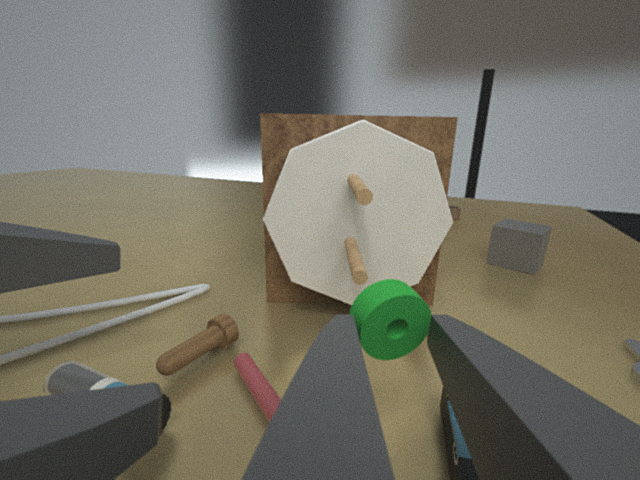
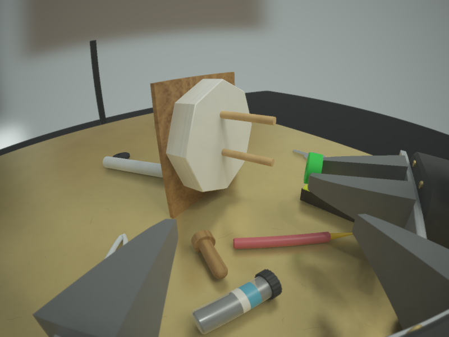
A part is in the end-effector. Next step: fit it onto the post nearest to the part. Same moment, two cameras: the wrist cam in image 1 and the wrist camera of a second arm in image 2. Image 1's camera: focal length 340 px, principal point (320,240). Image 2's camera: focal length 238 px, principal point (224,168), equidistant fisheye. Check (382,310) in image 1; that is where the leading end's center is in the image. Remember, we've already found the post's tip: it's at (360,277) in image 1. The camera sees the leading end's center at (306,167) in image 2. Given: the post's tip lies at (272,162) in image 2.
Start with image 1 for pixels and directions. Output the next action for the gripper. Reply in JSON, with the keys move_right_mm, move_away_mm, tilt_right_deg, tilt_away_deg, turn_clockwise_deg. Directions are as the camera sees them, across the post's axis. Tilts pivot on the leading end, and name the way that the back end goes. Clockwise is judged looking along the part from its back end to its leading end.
{"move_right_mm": -4.3, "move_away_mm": -1.6, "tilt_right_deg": -13, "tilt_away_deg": -10, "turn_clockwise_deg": 0}
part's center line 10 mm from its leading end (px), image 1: (396,329)
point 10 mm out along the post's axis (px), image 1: (363,288)
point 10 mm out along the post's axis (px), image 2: (285,165)
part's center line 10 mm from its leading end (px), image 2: (319,170)
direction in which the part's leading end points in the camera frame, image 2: [-0.95, -0.18, 0.26]
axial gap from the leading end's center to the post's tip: 25.7 mm
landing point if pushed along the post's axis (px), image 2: (275,160)
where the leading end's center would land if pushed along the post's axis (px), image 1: (371,278)
